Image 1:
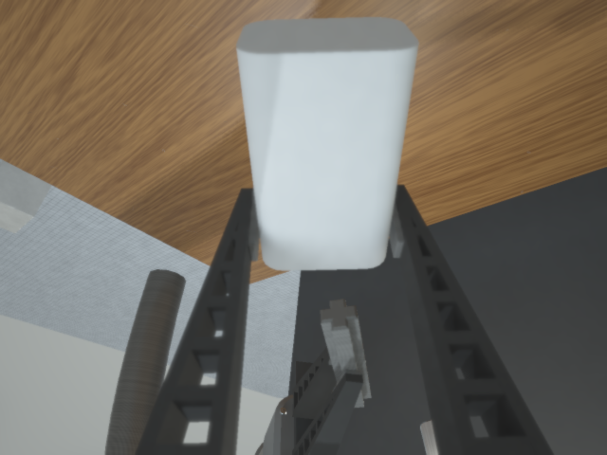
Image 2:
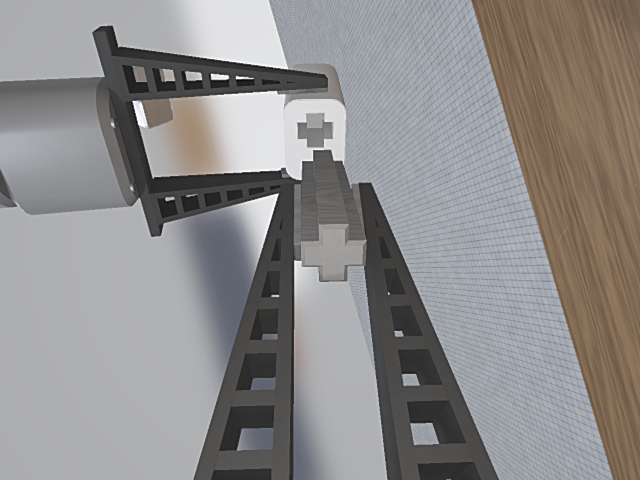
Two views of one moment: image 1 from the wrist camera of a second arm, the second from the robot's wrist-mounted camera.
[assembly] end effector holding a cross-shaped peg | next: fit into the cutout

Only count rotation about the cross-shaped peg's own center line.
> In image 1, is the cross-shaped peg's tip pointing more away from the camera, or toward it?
toward

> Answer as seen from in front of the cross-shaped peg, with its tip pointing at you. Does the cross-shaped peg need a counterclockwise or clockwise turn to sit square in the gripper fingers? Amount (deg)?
0.0°

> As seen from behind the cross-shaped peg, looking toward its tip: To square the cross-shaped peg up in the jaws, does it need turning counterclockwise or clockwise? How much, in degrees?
0.0°
